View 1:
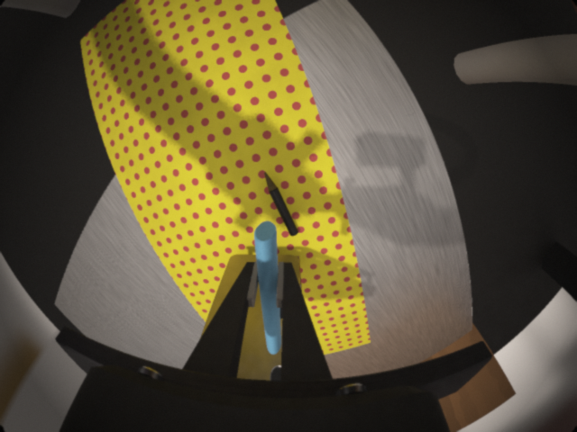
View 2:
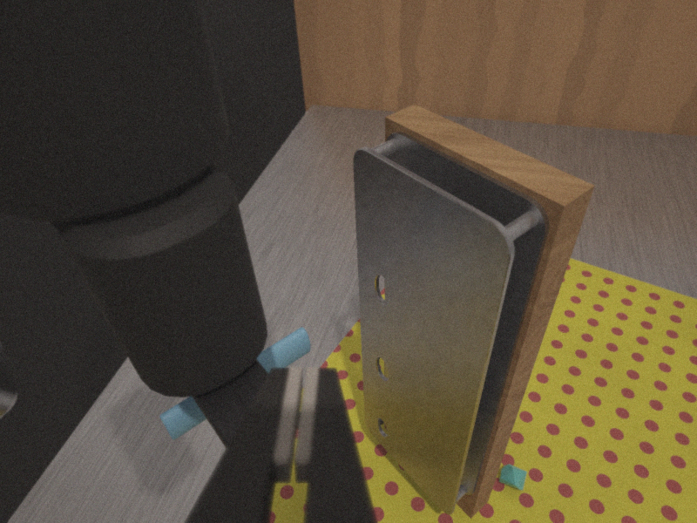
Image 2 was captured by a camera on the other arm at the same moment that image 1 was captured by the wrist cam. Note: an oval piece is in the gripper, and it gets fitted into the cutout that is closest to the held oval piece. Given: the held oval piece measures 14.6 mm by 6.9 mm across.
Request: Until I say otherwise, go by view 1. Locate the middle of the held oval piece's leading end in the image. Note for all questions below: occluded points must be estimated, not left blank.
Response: [274, 342]
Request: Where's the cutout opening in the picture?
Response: [278, 377]
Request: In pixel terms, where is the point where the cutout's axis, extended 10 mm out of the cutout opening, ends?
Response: [277, 370]
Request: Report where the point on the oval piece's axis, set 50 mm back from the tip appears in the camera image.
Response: [267, 257]
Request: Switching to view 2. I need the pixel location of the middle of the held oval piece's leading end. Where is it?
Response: [306, 339]
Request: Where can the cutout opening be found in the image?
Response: [382, 290]
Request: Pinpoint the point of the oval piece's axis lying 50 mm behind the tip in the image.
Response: [192, 411]
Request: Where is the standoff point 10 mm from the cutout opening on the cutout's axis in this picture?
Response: [364, 301]
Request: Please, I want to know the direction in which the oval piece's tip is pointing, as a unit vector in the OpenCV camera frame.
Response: [0.78, -0.45, 0.44]
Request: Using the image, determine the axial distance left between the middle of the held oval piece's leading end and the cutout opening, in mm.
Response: 41.3 mm
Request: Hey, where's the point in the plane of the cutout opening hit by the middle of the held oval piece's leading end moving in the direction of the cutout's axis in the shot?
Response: [382, 290]
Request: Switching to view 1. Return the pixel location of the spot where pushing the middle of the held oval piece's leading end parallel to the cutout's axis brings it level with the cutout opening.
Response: [277, 377]
